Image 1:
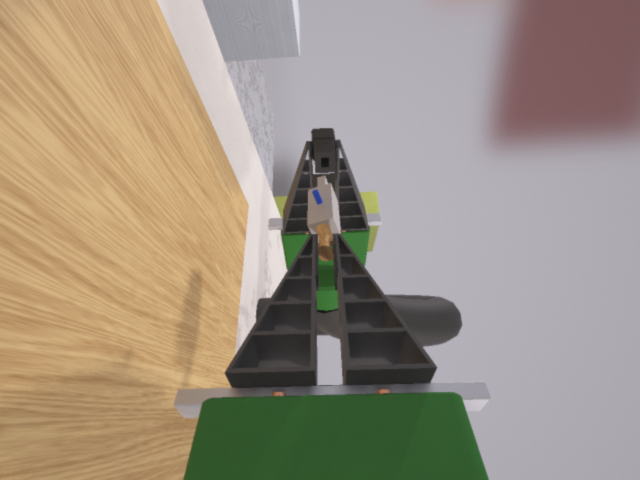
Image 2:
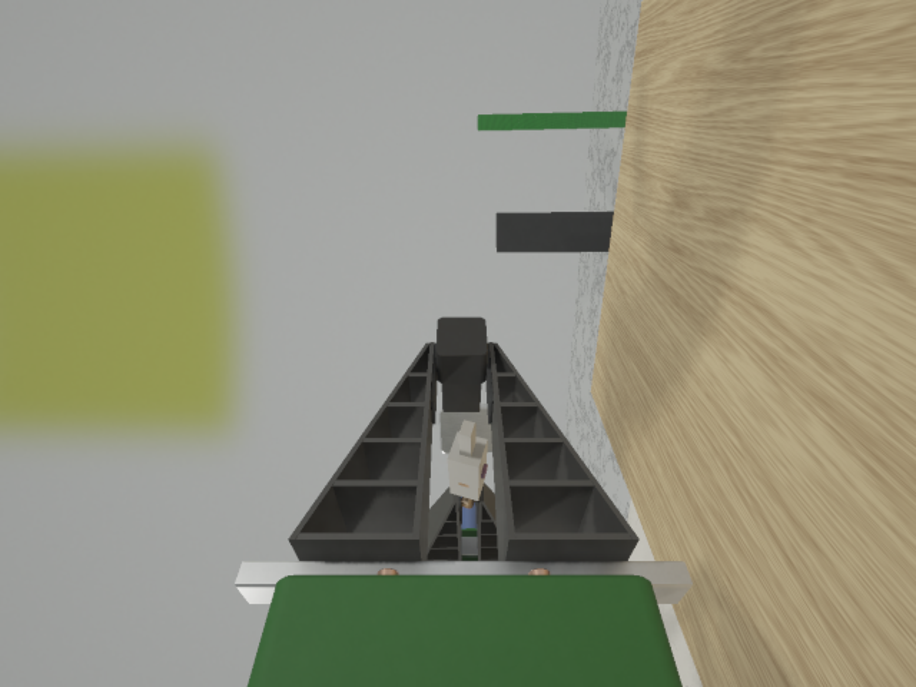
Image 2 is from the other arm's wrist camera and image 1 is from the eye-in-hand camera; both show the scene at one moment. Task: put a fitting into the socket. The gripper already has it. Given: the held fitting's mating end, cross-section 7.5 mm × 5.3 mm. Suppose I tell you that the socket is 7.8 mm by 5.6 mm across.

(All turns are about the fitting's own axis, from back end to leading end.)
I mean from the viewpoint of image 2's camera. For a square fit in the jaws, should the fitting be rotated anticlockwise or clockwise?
Anticlockwise
